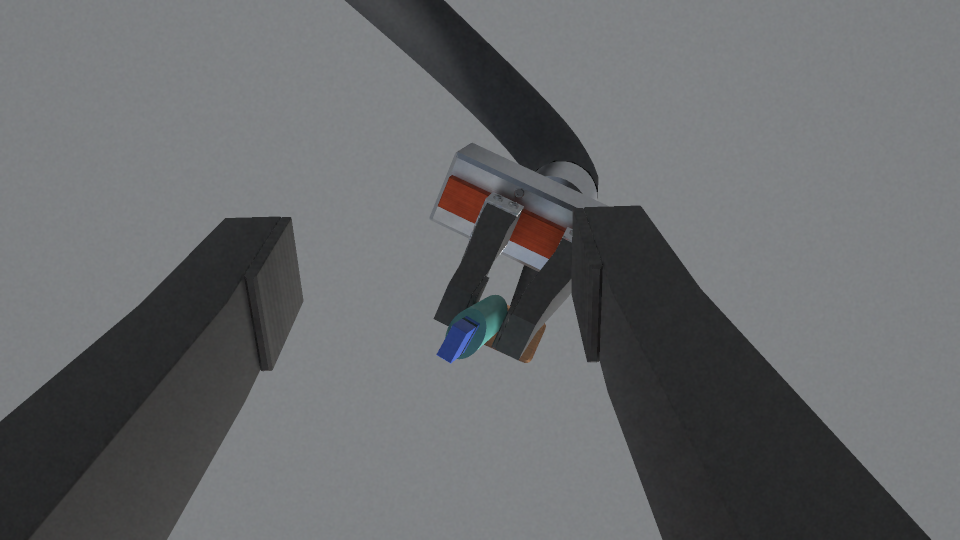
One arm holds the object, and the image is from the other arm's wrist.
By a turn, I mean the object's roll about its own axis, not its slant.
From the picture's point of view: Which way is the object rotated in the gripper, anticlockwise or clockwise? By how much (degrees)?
clockwise, 4°
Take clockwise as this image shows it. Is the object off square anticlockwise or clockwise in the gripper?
clockwise
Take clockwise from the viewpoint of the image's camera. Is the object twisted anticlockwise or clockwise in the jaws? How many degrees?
clockwise, 4°
